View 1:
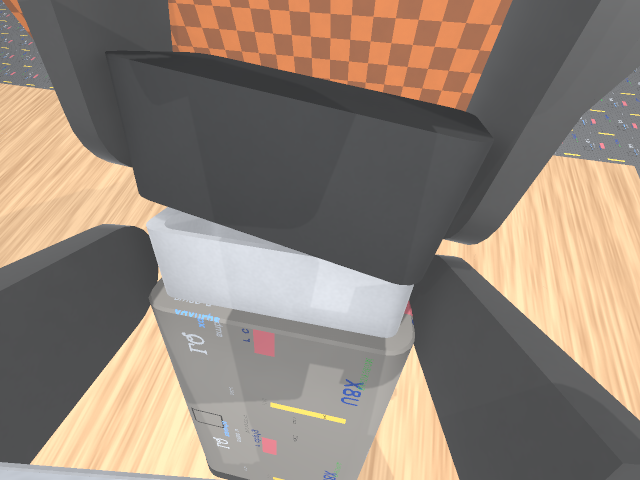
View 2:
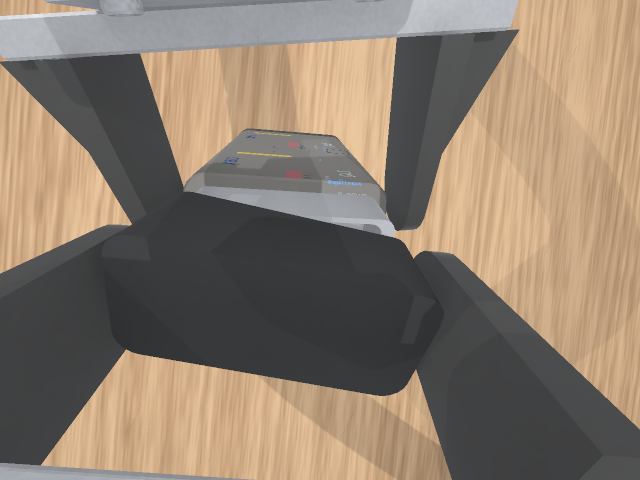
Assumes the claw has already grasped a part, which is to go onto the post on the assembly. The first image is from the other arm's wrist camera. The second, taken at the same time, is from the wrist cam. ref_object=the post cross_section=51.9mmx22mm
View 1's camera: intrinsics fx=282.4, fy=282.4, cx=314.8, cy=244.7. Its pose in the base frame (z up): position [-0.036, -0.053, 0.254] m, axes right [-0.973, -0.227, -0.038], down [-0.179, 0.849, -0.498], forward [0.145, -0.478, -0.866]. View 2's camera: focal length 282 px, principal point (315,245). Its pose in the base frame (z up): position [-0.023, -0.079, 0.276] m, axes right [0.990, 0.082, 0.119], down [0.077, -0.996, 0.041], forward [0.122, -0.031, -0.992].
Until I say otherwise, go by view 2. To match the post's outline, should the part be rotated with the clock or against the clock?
against

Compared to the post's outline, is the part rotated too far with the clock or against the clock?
with

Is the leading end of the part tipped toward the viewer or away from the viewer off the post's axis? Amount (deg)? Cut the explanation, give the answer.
Away, 2 deg

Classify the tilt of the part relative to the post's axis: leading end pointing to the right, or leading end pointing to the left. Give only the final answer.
Right

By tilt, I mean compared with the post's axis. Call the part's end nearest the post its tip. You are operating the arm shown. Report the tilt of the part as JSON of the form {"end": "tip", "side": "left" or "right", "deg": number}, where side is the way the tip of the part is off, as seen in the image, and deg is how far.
{"end": "tip", "side": "right", "deg": 5}

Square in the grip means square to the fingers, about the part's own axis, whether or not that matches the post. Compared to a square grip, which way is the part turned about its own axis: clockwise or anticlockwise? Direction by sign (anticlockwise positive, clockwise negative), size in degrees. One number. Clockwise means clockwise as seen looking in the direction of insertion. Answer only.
-8

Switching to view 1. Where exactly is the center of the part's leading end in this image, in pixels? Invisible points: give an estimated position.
(288,208)

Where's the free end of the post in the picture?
(288,220)

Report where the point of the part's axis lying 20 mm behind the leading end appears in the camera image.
(300,100)

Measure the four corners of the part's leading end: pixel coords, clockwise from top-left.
(126,193), (209,156), (424,220), (422,294)

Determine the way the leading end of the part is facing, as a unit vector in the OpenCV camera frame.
[-0.15, 0.79, 0.59]

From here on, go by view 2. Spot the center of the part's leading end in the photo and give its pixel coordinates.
(286,262)

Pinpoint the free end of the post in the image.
(287,255)

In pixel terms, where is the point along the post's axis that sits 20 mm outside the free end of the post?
(285,310)

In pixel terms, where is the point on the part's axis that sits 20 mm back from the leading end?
(274,319)

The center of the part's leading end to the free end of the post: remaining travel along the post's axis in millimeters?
3 mm

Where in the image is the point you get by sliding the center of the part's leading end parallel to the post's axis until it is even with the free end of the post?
(287,255)

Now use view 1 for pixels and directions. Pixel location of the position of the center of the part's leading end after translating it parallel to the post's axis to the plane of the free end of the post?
(288,220)

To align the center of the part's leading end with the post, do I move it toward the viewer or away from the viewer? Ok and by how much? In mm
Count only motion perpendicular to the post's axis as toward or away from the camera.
0 mm
